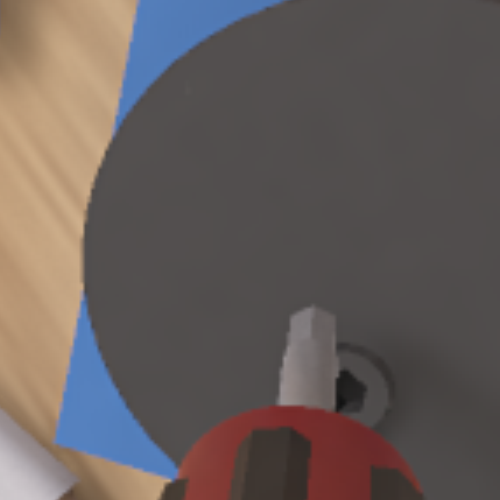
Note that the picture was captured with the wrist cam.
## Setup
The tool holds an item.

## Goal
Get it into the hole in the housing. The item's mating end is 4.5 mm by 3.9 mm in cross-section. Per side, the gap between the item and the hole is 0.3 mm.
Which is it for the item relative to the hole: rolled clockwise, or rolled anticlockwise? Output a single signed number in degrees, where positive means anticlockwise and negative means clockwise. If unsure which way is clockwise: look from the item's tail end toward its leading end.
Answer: 11
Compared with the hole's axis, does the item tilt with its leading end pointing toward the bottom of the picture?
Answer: no
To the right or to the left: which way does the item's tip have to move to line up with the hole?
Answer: right
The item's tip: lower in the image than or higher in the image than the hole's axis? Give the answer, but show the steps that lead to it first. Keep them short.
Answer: Leading end at (313, 326), hole at (340, 392)
Gap along the axis ≈ 7.3 mm
Pushed straight in, it lands at (332, 309)
Its miss has a component of 81.1 px toward the top of the picture
Scale that way ≈ 9.58 px/mm
Offset = 81.1 / 9.58 = 8.5 mm
Answer: higher
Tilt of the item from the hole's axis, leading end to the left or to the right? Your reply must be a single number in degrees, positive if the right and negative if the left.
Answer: -12
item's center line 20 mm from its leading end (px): (306, 399)
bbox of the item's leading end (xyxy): [291, 305, 336, 347]
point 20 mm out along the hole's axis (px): (288, 450)
